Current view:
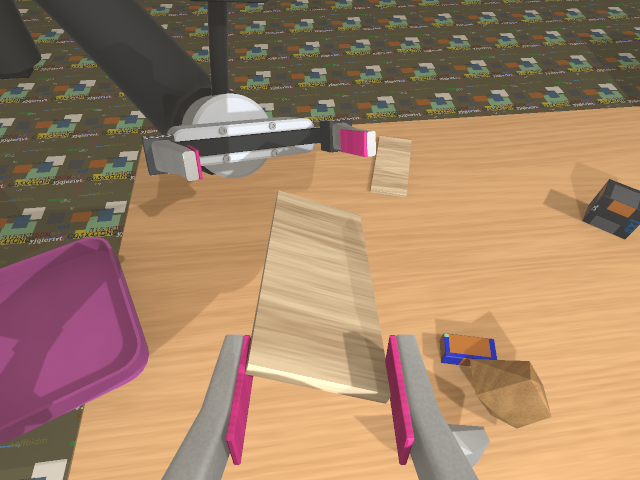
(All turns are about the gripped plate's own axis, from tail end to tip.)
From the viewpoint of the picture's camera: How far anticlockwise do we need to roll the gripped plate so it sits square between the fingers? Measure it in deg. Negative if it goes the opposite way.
19
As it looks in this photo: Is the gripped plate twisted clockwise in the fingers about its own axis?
yes
